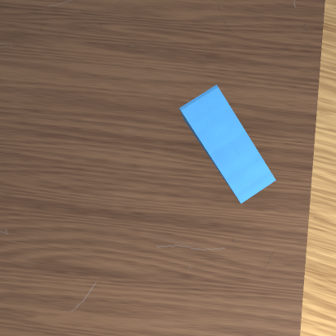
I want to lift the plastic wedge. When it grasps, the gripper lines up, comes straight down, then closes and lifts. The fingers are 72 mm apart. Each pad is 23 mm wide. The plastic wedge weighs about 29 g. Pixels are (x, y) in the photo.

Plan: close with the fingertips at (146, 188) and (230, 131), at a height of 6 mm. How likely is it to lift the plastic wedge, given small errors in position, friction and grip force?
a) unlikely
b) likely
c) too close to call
a
